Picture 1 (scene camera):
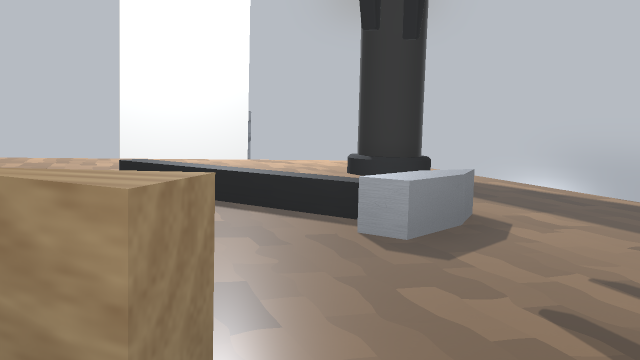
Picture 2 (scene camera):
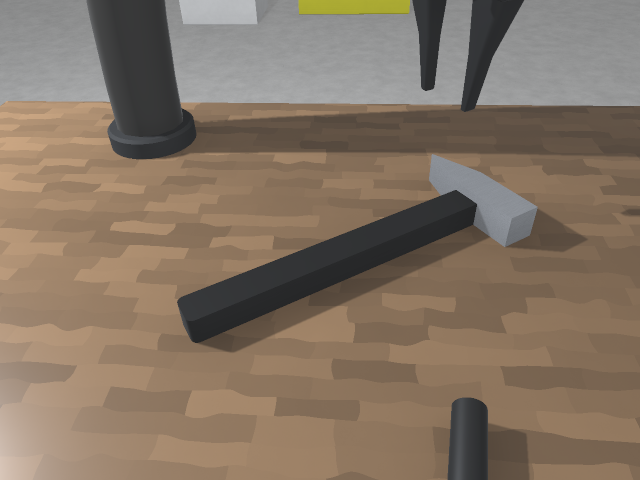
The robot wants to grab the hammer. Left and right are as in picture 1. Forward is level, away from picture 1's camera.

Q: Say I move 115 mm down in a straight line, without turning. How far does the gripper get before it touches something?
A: About 84 mm
